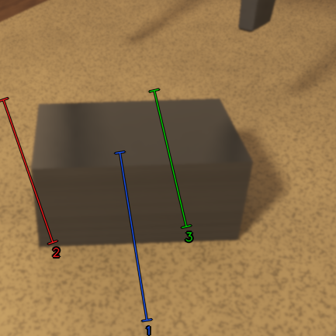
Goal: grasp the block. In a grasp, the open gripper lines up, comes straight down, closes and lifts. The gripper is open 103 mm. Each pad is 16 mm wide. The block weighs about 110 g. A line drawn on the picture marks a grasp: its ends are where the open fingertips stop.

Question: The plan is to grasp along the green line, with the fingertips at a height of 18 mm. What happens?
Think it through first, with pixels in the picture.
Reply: Open fingertips: [154, 90] and [186, 226]
Way in: clear.
The fingers overlap it by 17 mm from their tips.
Width at the pads: 48 mm
Once gripped, the pads press on it about 5° from head-on.
Weight: about 110 g
Center of mass: [133, 169], 15 mm horizontally from the middle of where it's gripped
The pads can hold that.
Answer: It's held firmly, and lifts cleanly.
